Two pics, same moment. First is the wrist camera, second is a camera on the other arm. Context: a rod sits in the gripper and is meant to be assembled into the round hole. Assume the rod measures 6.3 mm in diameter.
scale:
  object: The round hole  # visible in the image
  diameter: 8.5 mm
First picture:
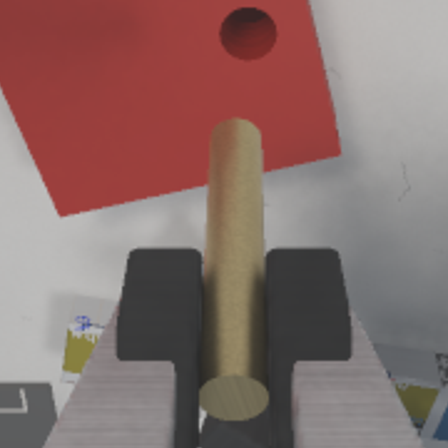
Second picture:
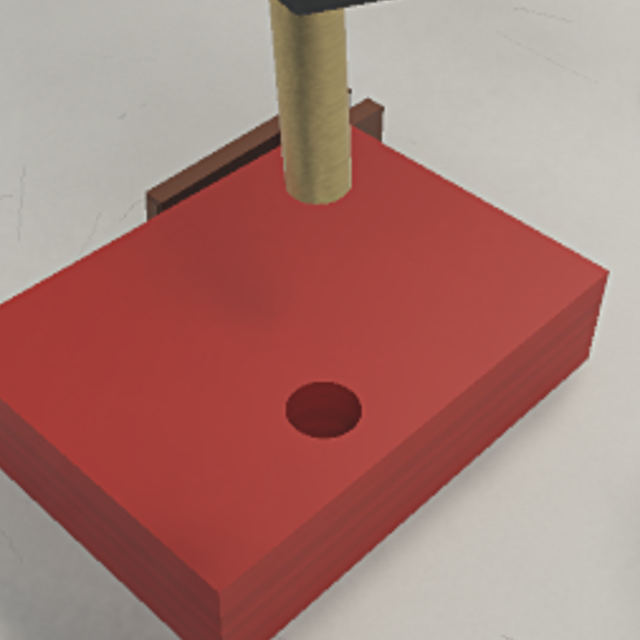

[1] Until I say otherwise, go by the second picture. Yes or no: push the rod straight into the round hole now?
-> No. Tilt the rod's back end 4° right and 3° farther from the camera, pivoting on its tip. Move the rod 1.1 mm right and 1.1 mm closer to the camera. Then slide it straight in.
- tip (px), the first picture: [235, 140]
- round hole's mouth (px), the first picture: [248, 34]
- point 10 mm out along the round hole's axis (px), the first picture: [248, 63]
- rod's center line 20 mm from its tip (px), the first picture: [234, 249]
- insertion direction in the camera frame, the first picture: [0.01, -0.58, 0.82]
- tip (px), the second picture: [318, 182]
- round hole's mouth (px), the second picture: [323, 409]
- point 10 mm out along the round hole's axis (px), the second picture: [325, 345]
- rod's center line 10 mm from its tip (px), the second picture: [312, 95]
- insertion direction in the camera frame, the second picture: [-0.04, 0.74, 0.67]
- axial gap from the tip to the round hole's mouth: 30.5 mm
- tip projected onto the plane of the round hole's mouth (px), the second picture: [313, 401]
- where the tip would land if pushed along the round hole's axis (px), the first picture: [237, 36]
